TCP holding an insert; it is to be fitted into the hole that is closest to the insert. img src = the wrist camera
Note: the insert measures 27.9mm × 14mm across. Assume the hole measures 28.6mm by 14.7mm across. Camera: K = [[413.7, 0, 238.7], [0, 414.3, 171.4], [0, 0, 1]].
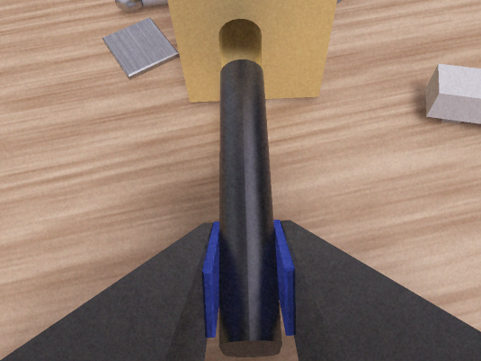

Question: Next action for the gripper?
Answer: It's lined up and straight, so slide it straight in.

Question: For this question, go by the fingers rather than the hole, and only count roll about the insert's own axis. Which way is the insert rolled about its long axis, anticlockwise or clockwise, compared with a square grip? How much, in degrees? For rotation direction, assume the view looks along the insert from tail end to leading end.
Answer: 1° anticlockwise
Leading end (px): (242,90)
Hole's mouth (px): (240,51)
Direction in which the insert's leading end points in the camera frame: [-0.02, -0.86, 0.51]
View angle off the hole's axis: 43°
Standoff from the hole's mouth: 17.8 mm
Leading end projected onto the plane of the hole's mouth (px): (241,52)
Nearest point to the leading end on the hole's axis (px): (242,89)
